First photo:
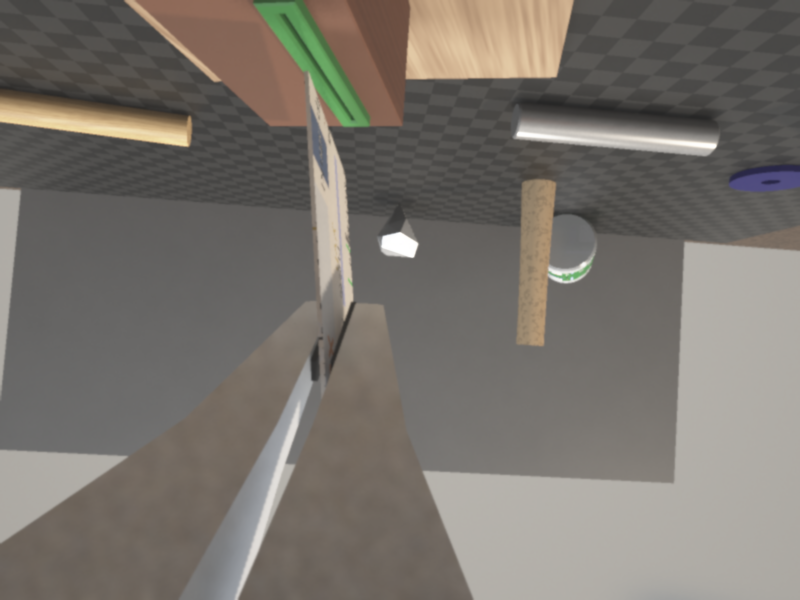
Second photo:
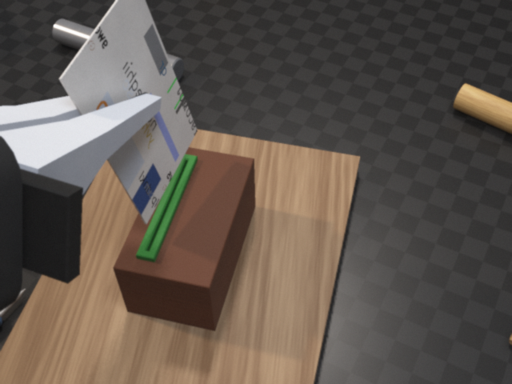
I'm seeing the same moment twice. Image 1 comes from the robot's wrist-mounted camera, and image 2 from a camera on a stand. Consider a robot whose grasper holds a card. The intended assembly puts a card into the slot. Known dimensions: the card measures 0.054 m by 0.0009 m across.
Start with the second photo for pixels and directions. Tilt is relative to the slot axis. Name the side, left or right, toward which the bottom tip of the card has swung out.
right

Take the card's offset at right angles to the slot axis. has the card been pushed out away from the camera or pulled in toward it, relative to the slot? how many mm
pushed out away from the camera, 7 mm

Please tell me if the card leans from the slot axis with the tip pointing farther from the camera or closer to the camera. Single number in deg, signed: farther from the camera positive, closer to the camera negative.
1

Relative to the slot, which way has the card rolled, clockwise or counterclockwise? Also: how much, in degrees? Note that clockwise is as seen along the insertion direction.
clockwise, 8°

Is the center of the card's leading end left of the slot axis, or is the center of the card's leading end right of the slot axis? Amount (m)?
right, 0.004 m

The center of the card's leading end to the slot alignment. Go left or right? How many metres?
left, 0.004 m
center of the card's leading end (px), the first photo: (328, 131)
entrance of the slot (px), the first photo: (324, 79)
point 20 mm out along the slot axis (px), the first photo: (318, 161)
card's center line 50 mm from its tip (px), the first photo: (340, 327)
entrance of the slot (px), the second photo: (168, 202)
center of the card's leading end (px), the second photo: (172, 175)
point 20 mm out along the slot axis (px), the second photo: (162, 172)
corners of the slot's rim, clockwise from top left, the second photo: (185, 160), (187, 161), (149, 248), (146, 247)
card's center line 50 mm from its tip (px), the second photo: (134, 97)
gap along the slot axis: 0.010 m
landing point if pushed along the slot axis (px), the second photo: (174, 189)
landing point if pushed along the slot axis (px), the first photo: (331, 93)

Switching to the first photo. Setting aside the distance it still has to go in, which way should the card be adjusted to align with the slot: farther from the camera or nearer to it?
Nearer

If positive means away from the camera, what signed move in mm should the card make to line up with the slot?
-7 mm

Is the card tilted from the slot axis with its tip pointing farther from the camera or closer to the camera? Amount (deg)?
farther, 8°
